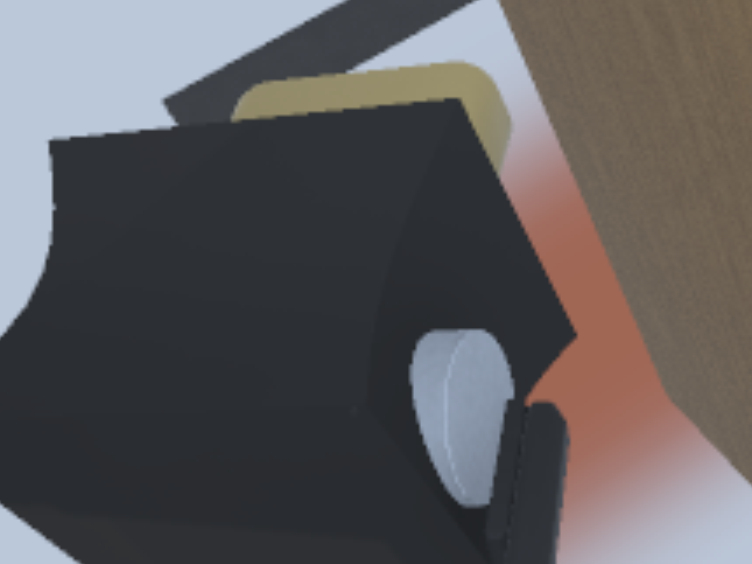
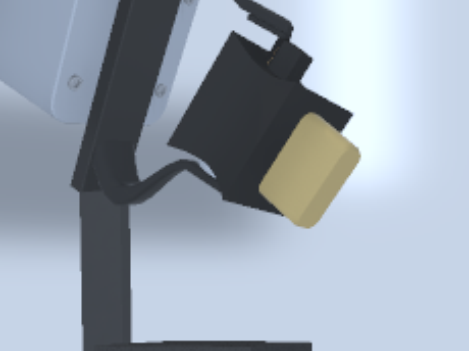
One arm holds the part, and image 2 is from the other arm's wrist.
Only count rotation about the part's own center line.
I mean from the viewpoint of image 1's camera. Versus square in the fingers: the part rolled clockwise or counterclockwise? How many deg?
10.6 degrees counterclockwise
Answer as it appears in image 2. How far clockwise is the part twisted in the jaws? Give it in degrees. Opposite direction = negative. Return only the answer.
10.6
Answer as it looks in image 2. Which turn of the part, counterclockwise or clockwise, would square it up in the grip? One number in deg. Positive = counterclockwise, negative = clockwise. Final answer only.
10.6
